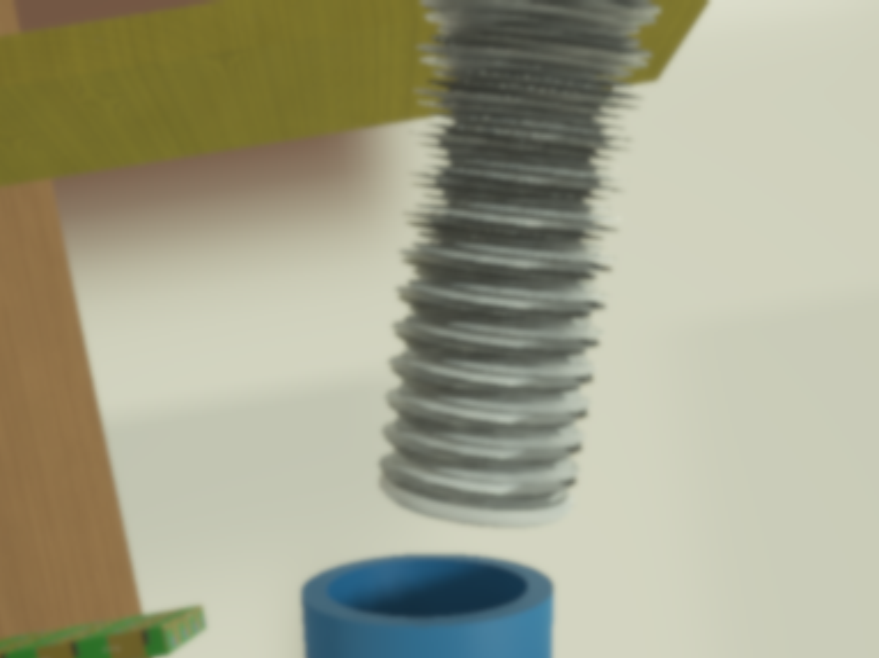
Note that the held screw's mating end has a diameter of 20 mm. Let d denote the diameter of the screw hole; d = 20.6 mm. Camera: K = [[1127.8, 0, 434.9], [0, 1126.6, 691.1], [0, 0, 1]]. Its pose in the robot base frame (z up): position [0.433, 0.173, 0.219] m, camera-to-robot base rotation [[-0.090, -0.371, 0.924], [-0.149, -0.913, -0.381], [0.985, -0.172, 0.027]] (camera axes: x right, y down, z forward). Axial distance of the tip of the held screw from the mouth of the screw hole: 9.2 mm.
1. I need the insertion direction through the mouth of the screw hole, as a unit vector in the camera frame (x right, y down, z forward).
[0.02, 0.93, 0.37]
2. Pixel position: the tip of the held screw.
(474, 498)
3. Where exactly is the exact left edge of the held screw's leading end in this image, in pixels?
(383, 488)
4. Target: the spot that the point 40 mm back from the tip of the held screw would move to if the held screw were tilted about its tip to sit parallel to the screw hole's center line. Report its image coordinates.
(472, 33)
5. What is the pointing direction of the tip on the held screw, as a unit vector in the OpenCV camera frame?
[-0.11, 0.89, 0.43]
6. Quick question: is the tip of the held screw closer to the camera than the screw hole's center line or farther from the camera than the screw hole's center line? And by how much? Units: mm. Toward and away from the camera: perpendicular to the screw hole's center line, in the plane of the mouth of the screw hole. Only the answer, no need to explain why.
Closer, 1 mm
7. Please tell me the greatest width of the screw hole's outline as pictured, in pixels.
202 px
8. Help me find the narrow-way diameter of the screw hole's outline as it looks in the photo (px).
58 px
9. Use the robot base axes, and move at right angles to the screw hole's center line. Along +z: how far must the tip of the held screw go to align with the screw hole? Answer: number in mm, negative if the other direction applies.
-5
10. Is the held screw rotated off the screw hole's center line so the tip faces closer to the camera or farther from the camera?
Farther
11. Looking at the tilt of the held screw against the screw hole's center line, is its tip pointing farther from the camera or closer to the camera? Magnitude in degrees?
Farther, 4°
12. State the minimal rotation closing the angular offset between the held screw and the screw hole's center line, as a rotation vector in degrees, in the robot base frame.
[-7, 1, -5]
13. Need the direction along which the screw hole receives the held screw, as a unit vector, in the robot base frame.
[0.00, -0.99, -0.13]
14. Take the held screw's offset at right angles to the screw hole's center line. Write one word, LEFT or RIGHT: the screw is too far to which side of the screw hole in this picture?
RIGHT
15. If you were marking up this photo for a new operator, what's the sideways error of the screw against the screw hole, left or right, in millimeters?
Right, 5 mm
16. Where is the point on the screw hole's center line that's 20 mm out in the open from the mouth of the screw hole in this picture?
(423, 385)
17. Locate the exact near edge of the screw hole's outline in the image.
(425, 617)
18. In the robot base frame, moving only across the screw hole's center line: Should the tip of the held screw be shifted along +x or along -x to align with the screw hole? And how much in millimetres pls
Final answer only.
+x, 1 mm
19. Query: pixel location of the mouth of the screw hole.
(427, 586)
